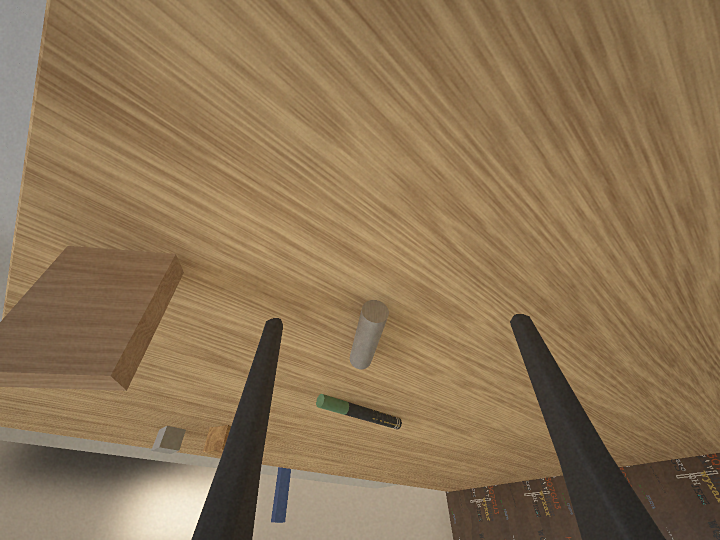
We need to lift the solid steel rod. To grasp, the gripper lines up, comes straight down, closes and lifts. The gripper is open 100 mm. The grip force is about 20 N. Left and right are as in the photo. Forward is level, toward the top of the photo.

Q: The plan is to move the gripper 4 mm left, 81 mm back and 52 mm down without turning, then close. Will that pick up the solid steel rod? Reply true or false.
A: false

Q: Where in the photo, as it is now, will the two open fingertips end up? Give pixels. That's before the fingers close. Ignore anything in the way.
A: [308, 322] and [443, 320]

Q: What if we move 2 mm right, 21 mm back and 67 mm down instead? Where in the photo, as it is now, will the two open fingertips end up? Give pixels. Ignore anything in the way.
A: [307, 248] and [467, 246]

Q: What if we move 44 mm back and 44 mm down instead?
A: [305, 300] and [463, 297]
